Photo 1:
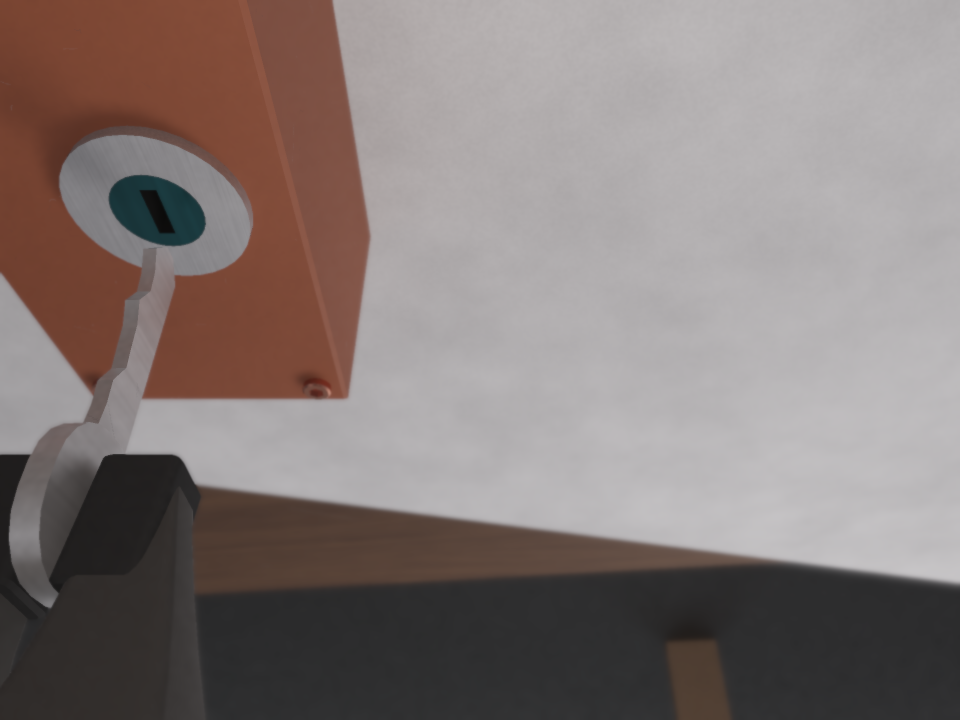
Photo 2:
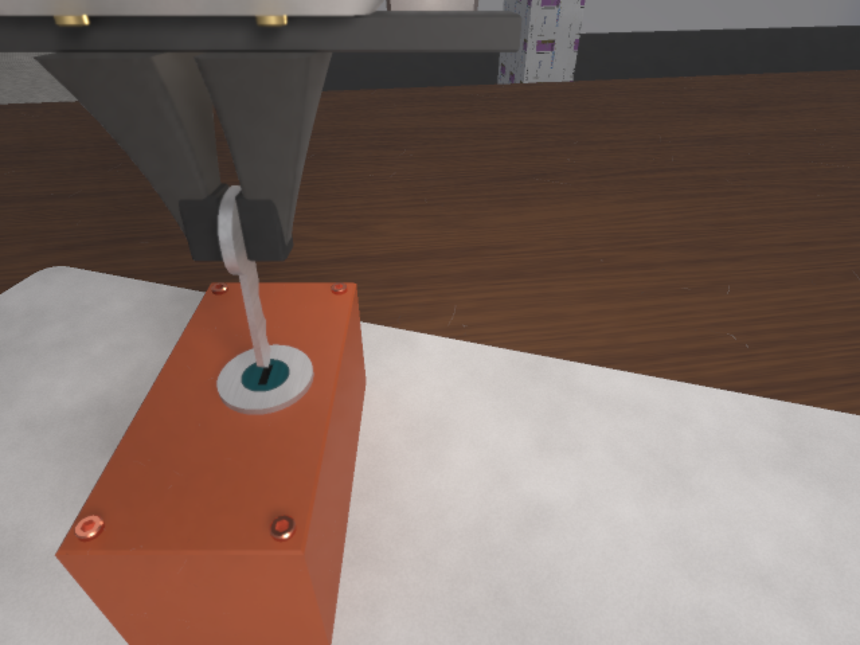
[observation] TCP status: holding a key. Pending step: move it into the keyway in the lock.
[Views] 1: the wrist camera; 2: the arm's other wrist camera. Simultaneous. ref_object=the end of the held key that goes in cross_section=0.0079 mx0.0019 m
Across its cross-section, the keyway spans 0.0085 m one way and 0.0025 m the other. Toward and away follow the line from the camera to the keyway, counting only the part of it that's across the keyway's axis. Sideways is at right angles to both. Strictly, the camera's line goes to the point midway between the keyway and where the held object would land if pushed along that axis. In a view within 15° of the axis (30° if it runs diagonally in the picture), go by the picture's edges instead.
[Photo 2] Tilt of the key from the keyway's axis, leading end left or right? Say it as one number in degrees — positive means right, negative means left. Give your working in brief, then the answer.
Leading end at [265, 364]
50 mm back along its center line: [234, 199]
If it were straight, that would be at [223, 199]
The difference has a component of 10.8 px right
At about 4.68 px/mm, that's 10.8 / 4.68 = 2.3 mm
Its back end leans asin(2.3 / 50) = 3° that way, so its leading end points left
=> -3

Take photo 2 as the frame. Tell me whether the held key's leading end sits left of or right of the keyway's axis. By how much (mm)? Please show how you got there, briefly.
Leading end at [265, 364], keyway at [265, 374]
Gap along the axis ≈ 6.4 mm
Pushed straight in, it lands at [269, 380]
Its miss has a component of 2.6 px right
Scale that way ≈ 3.61 px/mm
Offset = 2.6 / 3.61 = 0.7 mm
=> 0.7 mm right

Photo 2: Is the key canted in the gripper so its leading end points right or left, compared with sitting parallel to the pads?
left

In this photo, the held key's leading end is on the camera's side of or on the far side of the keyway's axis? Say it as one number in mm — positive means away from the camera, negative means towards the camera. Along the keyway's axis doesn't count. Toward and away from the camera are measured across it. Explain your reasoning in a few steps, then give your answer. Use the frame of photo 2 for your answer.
Photo 2: leading end at [265, 364], keyway at [265, 374]
Photo 1: leading end at [164, 253], keyway at [158, 212]
Let g be the gap along the axis, d the offset away from photo 2's camera, and s the offset to the right in photo 2
s ≈ 0.7 mm
In photo 2 it looks 2.9 mm out along the axis: 0.75 g + 0.66 d = 2.9
In photo 1 it looks 5.3 mm out along the axis: 0.72 g - 0.38 d - 0.58 s = 5.3
Solving: g = 6.4 mm, d = -2.9 mm
=> -2.9
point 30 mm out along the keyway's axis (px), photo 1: [91, 370]
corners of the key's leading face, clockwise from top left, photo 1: [154, 247], [167, 247], [173, 258], [160, 259]
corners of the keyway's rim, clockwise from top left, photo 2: [264, 365], [273, 365], [266, 385], [257, 385]
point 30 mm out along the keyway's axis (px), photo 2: [243, 290]
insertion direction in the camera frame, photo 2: [0.00, 0.79, 0.62]
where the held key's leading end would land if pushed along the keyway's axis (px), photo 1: [175, 224]
